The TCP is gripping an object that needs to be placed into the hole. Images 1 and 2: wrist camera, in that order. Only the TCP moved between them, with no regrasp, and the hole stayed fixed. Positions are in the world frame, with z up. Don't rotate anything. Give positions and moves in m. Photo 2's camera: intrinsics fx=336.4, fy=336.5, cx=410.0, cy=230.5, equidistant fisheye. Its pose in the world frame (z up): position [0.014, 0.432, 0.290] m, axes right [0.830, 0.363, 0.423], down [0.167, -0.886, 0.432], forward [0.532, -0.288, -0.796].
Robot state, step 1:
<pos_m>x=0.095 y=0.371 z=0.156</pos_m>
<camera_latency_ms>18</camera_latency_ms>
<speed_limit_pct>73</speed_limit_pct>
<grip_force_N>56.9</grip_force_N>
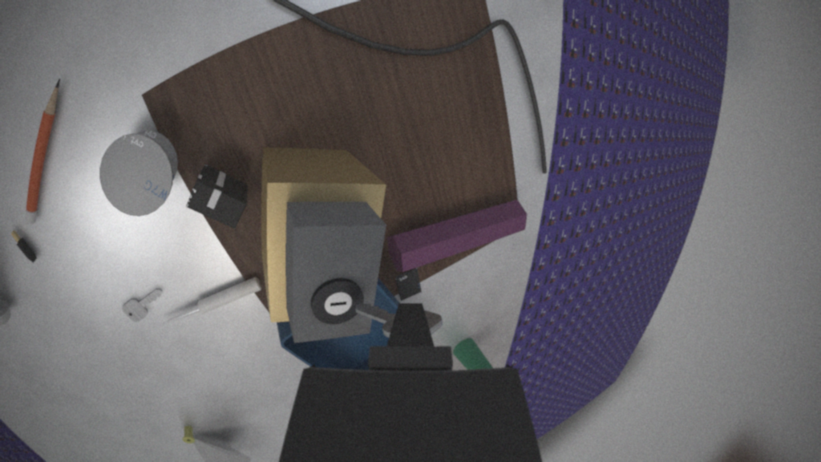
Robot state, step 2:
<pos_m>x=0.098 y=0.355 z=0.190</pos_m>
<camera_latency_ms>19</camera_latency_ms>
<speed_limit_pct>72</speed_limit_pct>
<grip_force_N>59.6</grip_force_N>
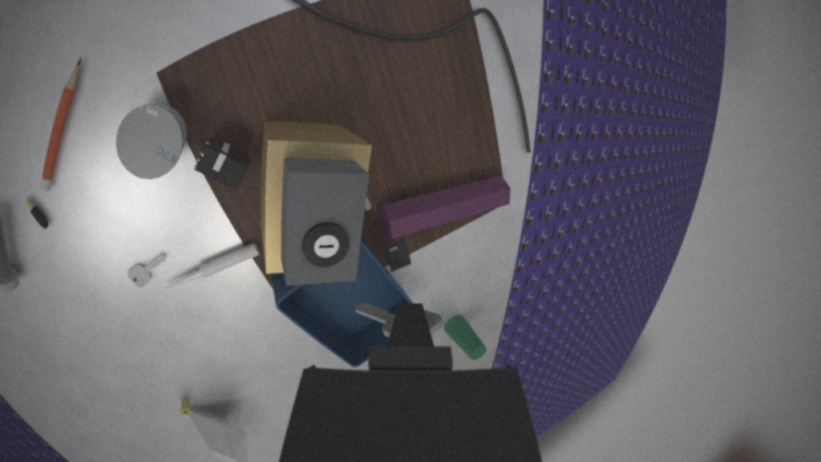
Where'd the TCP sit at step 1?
x=0.095 y=0.371 z=0.156
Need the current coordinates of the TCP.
x=0.098 y=0.355 z=0.190
